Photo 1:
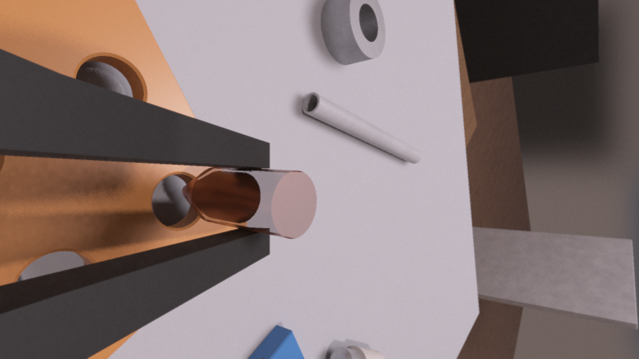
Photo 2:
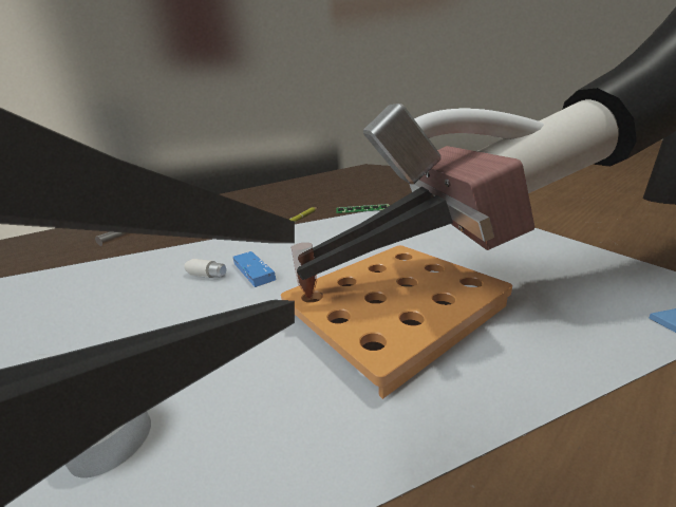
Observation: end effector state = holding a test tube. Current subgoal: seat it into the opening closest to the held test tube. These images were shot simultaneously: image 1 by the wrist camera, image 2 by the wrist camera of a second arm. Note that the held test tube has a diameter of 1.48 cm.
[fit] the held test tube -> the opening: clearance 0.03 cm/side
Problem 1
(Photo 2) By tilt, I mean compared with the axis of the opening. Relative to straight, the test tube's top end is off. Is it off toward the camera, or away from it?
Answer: away
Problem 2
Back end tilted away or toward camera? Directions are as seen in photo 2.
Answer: away
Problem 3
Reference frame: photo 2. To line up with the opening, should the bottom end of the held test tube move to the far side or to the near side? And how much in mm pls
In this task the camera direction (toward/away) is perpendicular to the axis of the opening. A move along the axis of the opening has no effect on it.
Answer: far side, 3 mm
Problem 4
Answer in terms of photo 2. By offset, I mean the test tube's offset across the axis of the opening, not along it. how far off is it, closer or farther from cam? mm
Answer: closer, 3 mm
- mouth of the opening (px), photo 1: (180, 201)
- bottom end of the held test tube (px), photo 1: (187, 190)
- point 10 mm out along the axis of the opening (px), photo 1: (200, 202)
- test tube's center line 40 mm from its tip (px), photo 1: (292, 204)
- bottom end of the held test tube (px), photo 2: (309, 297)
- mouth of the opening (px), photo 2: (312, 296)
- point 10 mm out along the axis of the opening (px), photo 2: (310, 285)
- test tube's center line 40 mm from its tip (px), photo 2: (301, 247)
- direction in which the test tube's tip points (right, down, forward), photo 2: [0.11, 0.93, 0.36]
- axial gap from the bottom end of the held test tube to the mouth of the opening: 1 mm
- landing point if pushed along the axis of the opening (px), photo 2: (309, 298)
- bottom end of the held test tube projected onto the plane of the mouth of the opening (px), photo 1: (185, 190)
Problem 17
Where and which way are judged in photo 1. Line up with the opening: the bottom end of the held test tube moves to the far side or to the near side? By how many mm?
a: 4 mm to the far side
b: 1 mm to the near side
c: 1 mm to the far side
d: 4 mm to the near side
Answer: b
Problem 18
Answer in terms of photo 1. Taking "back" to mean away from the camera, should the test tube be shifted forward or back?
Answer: forward
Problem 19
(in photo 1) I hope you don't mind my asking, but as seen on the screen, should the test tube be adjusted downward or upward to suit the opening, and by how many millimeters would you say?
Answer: Downward, 3 mm
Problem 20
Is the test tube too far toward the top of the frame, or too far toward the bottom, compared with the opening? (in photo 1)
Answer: Too far toward the top
